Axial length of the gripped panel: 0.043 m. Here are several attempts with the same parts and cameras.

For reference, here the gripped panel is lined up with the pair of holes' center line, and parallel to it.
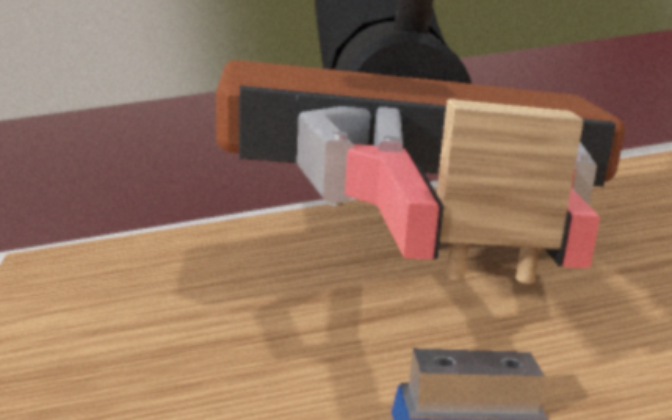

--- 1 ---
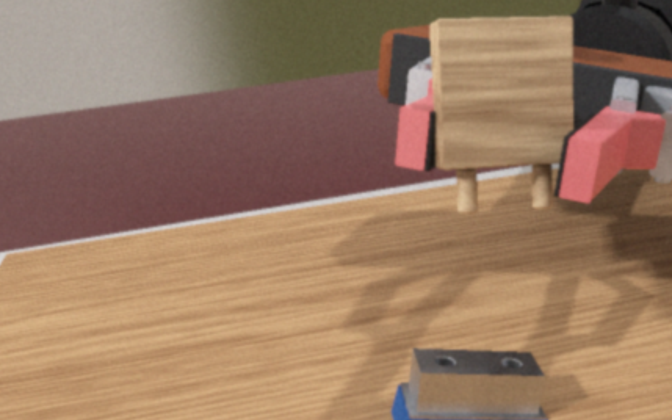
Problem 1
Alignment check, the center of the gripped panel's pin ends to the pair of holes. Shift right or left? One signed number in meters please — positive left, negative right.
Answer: 0.0013
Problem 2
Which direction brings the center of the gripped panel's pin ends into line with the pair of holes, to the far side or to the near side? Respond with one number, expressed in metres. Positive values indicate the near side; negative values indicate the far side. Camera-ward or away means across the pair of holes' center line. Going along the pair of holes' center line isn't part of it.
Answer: -0.0062
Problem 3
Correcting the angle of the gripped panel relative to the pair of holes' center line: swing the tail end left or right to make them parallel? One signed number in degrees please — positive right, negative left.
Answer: 10
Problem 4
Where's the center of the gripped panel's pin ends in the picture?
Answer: [505, 210]
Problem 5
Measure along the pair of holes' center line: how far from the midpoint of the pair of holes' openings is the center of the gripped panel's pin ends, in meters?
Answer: 0.0439 m
